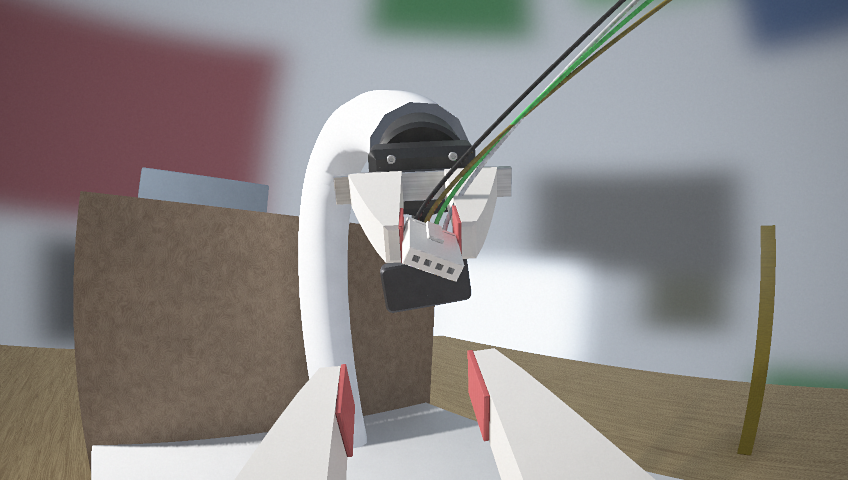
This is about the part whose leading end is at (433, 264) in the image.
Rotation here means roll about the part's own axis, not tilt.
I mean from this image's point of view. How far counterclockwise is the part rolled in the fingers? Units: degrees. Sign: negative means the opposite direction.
-25
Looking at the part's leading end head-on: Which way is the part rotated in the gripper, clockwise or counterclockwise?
clockwise
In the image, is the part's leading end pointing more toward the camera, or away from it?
toward
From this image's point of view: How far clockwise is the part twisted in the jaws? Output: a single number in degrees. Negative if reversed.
25
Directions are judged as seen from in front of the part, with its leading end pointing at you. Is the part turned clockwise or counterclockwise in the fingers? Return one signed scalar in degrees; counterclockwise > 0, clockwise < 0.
-25
